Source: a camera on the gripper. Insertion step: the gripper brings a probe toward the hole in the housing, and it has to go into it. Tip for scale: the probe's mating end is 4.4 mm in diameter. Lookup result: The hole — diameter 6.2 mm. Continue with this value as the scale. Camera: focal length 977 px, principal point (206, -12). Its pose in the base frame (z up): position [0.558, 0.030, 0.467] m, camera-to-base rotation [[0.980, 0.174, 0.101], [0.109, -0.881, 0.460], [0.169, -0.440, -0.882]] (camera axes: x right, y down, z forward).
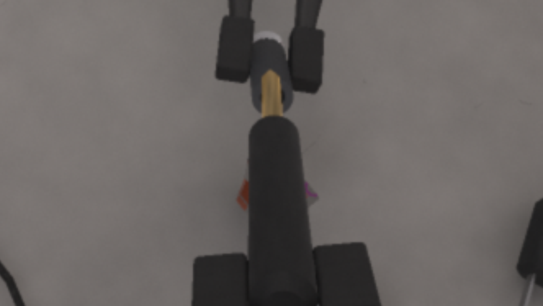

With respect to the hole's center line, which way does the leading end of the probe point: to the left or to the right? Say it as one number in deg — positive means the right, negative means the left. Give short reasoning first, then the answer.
Leading end at (270, 70)
50 mm back along its center line: (275, 159)
If it were straight, that would be at (284, 169)
The difference has a component of 7.5 px to the left
At about 4.94 px/mm, that's 7.5 / 4.94 = 1.5 mm
Its rear end leans asin(1.5 / 50) = 2° that way, so its leading end points to the right
So: 2

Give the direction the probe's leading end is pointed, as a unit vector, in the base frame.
[0.09, 0.69, -0.72]

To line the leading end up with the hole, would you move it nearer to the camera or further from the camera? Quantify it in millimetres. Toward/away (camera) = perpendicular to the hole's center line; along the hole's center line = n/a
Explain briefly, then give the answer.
Leading end at (270, 70), hole at (272, 97)
Gap along the axis ≈ 2.7 mm
Pushed straight in, it lands at (269, 66)
Its miss has a component of 31.1 px nearer to the camera
Scale that way ≈ 3.58 px/mm
Offset = 31.1 / 3.58 = 8.7 mm
So: further, 8.7 mm

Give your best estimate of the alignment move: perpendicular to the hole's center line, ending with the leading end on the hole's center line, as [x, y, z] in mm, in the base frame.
[2.6, -5.8, -5.9]

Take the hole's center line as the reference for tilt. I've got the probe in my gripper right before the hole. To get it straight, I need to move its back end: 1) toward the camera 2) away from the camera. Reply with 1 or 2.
2

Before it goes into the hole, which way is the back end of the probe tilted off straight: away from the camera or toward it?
The back end is tilted 3° toward the camera.

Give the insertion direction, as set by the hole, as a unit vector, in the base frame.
[0.04, 0.72, -0.69]
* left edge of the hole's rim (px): (260, 99)
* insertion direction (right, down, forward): [0.01, -0.32, 0.95]
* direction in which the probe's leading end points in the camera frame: [0.04, -0.28, 0.96]
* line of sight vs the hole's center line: 25 degrees
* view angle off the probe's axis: 21 degrees
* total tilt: 3 degrees
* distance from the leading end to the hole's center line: 8.7 mm
